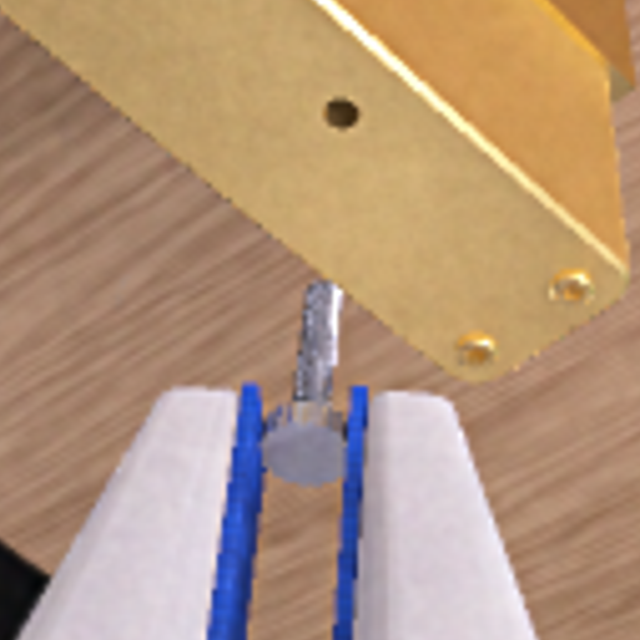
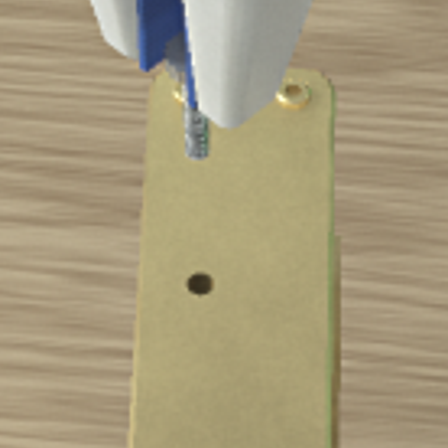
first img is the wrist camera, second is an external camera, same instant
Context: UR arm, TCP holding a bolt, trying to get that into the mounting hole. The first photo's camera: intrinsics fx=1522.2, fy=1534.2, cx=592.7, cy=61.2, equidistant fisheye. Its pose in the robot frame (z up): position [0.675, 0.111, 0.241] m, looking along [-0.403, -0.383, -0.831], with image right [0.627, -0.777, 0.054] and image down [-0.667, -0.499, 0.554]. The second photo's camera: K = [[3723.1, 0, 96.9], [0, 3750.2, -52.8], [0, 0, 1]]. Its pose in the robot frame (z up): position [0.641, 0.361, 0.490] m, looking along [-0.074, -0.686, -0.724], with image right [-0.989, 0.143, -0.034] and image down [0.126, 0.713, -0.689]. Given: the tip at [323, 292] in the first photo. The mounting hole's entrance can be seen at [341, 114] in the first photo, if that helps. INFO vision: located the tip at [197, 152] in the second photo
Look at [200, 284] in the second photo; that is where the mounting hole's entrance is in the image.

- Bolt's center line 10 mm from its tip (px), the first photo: [313, 379]
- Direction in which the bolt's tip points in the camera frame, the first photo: [-0.06, -0.55, 0.83]
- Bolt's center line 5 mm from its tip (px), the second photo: [196, 124]
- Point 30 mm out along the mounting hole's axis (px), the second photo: [196, 126]
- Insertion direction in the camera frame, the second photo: [0.03, 0.69, 0.72]
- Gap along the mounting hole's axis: 0.0246 m
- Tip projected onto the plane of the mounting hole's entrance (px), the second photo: [200, 280]
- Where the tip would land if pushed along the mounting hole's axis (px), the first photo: [345, 117]
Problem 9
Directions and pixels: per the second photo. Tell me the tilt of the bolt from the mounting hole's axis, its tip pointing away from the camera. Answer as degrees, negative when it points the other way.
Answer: 0
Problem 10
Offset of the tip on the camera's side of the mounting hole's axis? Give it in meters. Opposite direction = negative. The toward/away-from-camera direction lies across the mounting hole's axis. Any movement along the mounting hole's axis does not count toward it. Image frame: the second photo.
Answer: -0.0006
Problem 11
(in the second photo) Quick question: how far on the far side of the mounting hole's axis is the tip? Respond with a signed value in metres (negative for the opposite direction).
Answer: 0.0006
